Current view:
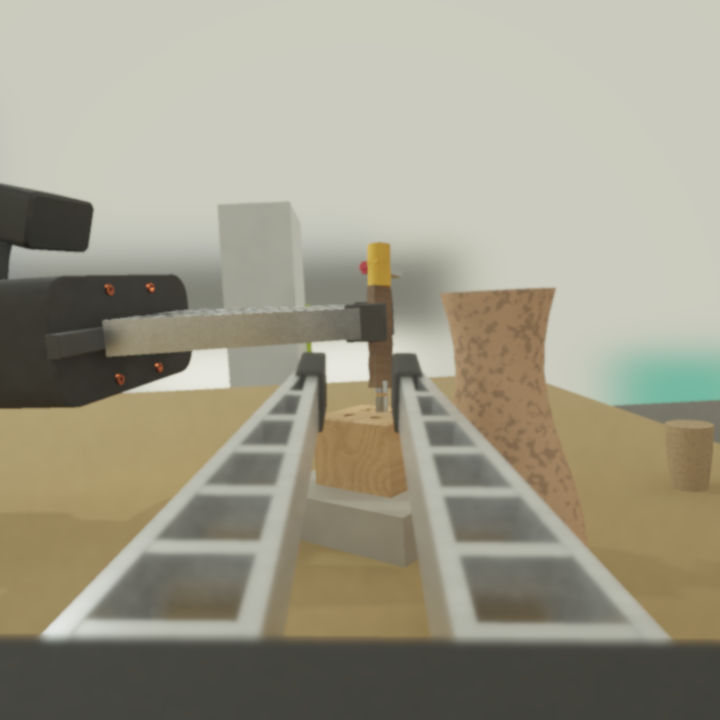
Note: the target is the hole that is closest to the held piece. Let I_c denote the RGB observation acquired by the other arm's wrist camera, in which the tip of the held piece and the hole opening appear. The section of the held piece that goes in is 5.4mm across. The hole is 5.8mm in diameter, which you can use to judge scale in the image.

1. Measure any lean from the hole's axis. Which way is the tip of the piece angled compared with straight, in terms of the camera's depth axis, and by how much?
Toward the camera, 9°

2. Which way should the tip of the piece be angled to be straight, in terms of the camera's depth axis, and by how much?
Away from the camera, 9°

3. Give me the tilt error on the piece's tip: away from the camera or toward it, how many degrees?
Toward the camera, 9°

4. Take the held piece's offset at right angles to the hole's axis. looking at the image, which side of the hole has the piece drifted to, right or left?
right

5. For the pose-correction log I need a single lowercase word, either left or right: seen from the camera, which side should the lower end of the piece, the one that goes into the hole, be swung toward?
right

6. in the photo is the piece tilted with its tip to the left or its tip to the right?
left
